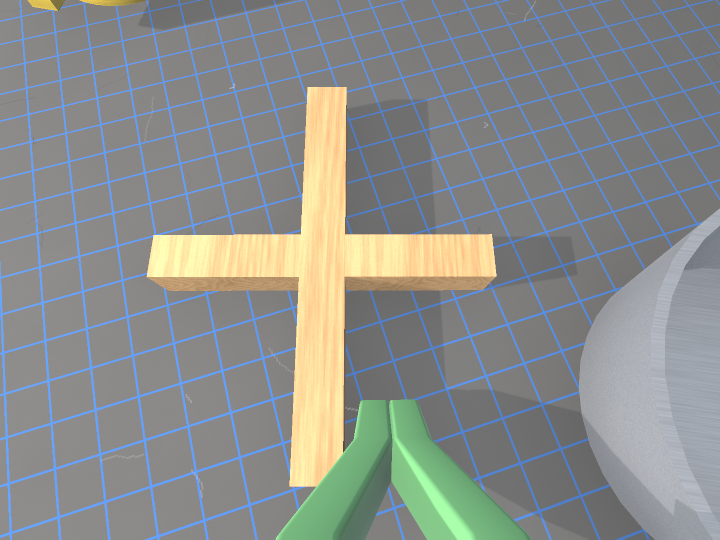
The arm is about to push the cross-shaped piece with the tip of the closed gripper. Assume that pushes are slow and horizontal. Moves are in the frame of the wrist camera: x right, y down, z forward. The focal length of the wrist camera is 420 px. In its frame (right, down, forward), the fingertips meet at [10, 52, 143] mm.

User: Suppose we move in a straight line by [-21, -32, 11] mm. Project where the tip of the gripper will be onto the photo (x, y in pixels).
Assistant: [328, 324]

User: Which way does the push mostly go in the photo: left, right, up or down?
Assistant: up

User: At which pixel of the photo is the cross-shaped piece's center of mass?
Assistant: [324, 263]

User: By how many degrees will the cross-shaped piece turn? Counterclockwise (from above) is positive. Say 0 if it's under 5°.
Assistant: -15
